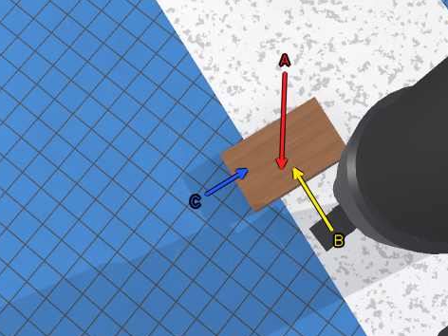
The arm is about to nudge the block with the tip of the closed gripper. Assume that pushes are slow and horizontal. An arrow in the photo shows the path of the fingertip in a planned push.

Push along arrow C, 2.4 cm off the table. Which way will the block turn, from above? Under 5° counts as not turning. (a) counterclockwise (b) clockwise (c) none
c
